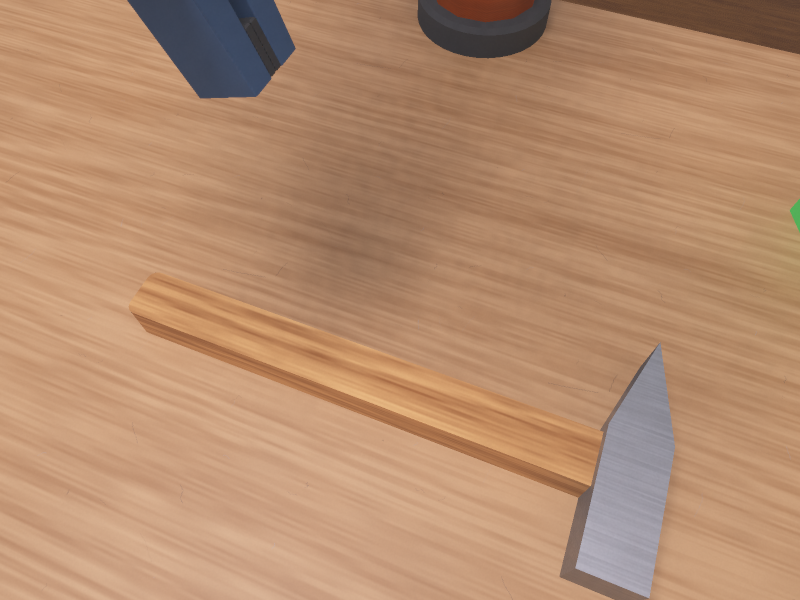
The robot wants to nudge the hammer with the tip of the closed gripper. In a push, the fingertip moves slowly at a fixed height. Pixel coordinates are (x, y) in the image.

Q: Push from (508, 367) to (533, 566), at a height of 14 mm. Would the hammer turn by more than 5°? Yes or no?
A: Yes
